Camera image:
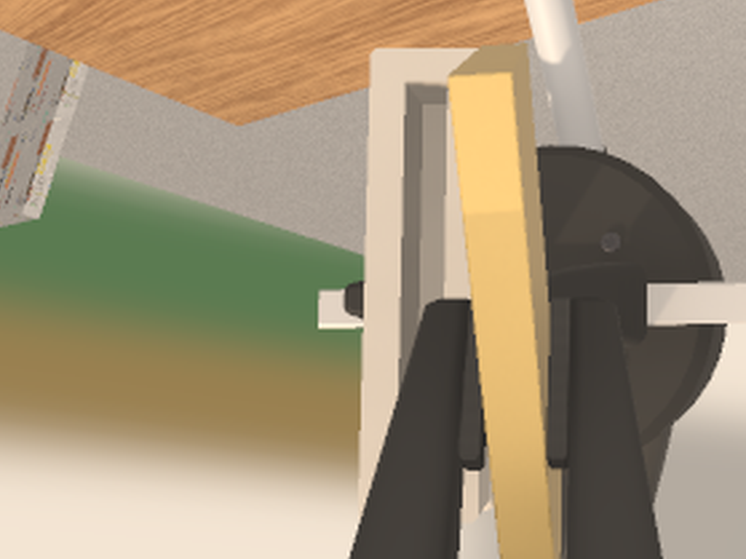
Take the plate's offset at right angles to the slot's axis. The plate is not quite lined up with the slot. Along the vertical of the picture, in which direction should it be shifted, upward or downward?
Downward

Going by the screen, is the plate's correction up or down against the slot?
The correction is down on the screen.

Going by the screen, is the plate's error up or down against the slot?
The error is up on the screen.

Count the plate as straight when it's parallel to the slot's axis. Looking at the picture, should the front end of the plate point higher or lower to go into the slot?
lower

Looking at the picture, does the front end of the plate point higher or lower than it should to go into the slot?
higher

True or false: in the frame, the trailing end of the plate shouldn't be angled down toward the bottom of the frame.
True

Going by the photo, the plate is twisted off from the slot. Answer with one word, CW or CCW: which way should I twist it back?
CW

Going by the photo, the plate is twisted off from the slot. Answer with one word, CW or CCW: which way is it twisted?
CCW

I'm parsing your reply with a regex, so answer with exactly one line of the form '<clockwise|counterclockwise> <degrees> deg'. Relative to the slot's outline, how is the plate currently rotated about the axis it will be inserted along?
counterclockwise 3 deg

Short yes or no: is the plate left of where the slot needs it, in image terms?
No

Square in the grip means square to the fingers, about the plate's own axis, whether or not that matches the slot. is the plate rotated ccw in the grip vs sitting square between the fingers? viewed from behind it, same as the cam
yes

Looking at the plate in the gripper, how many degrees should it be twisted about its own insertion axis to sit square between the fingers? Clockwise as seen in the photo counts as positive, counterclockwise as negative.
3°

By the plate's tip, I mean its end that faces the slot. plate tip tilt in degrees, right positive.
-2

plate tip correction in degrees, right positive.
2
